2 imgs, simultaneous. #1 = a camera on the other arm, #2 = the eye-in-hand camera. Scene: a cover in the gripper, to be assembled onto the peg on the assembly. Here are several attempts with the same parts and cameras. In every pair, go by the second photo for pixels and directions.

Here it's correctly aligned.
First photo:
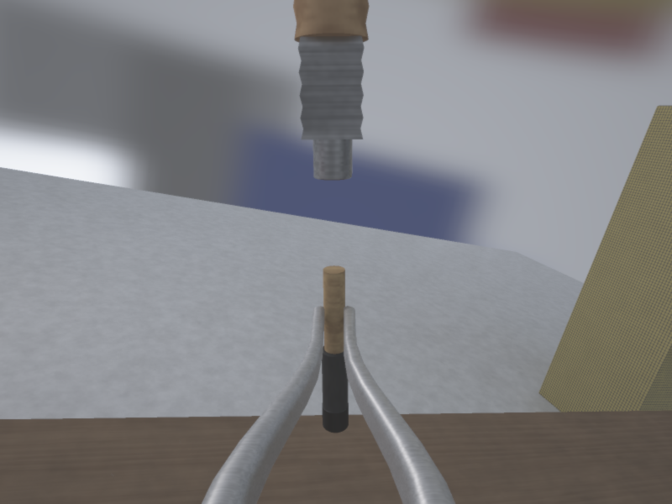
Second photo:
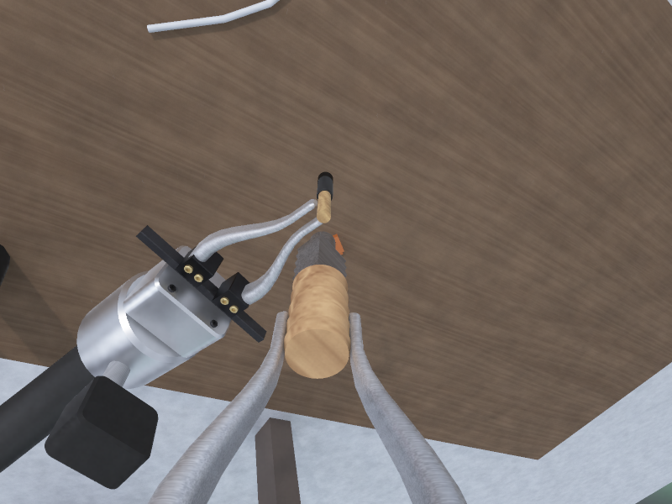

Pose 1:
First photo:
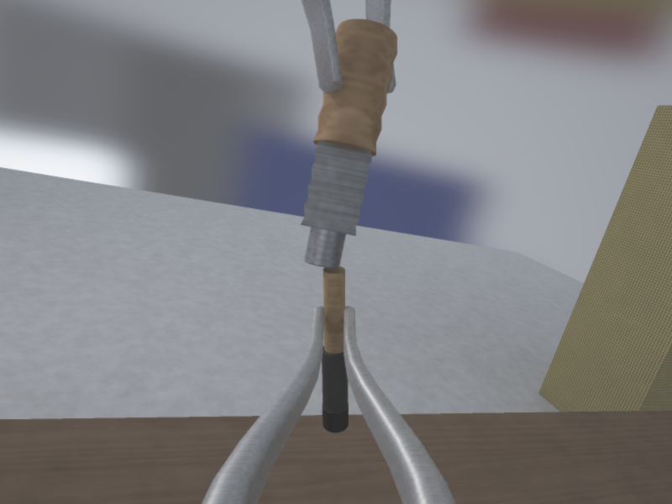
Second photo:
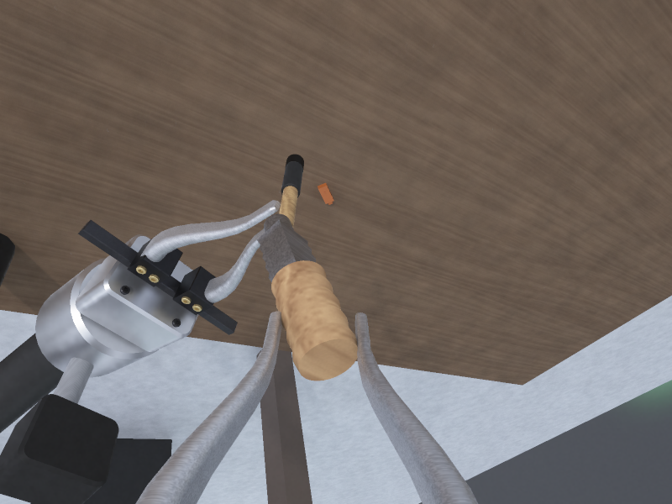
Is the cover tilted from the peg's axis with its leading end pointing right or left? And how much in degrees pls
Left, 18°
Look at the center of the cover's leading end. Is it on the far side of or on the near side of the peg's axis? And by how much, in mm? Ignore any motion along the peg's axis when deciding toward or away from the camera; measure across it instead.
Near side, 1.9 mm
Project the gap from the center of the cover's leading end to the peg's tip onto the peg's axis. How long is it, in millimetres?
1.9 mm
